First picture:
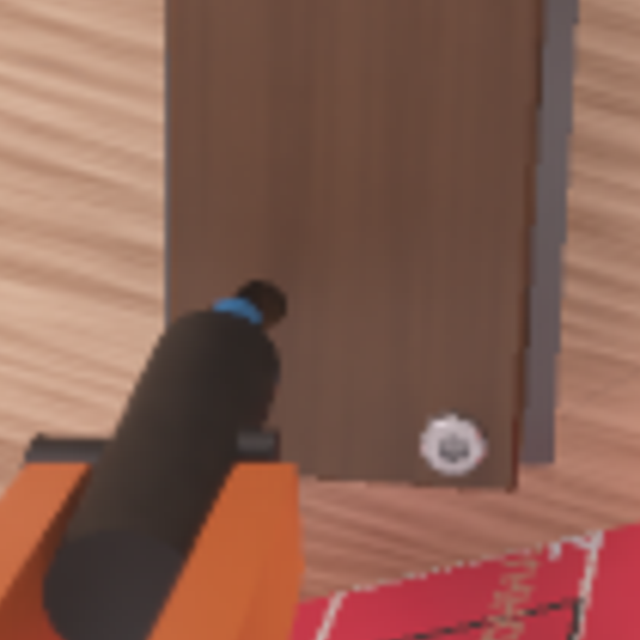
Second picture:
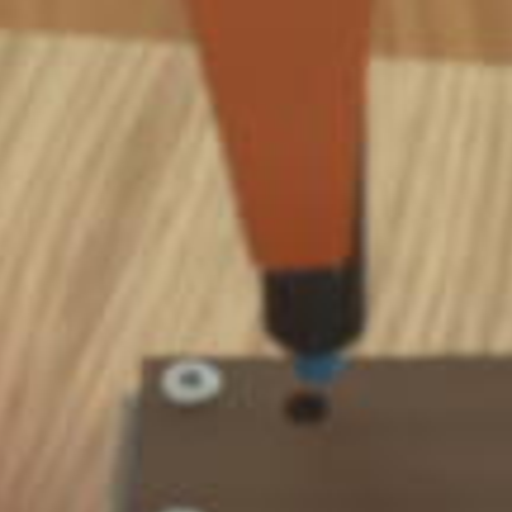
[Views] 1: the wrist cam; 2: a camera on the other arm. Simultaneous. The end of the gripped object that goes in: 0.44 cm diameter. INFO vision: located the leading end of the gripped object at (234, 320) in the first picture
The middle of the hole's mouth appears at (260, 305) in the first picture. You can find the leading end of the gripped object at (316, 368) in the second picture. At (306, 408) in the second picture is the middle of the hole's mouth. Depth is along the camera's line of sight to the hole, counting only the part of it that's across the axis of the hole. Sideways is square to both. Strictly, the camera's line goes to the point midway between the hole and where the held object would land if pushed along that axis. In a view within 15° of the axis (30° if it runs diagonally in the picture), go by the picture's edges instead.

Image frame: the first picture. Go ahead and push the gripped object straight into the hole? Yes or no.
No. Move the gripped object 1.4 mm right and 0.6 mm away from the camera. Then slide it straight in.
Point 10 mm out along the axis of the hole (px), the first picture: (231, 367)
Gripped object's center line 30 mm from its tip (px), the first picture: (141, 548)
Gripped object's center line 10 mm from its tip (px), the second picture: (314, 298)
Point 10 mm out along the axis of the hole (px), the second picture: (303, 337)
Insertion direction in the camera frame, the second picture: [0.06, 0.73, 0.68]
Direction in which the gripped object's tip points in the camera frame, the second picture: [0.05, 0.71, 0.71]
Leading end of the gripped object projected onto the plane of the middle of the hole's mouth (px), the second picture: (317, 400)
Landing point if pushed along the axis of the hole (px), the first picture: (247, 293)

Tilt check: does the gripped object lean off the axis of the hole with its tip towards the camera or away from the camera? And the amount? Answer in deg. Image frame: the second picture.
Away, 2 degrees
